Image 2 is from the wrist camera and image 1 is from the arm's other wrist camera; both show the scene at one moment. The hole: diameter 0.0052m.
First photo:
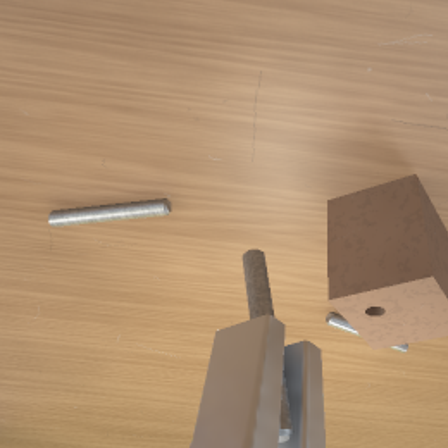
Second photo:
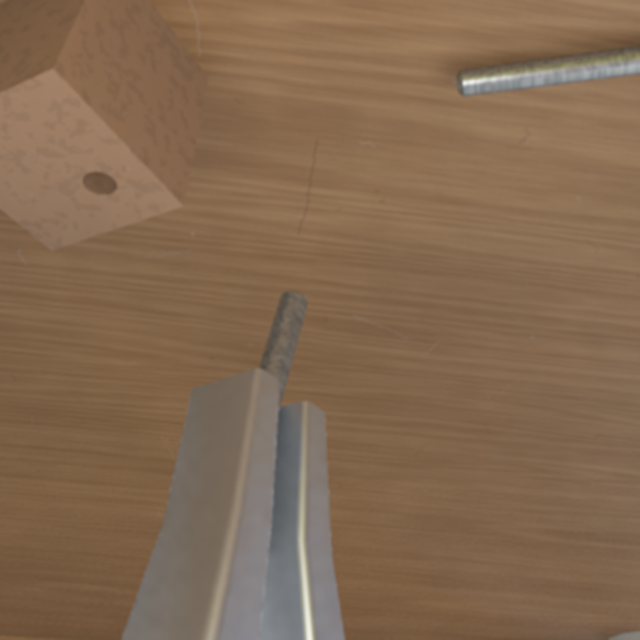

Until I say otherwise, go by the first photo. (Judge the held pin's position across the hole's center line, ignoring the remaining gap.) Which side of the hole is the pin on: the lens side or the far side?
the lens side
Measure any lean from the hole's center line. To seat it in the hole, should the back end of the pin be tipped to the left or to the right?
left
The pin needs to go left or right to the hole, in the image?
Right
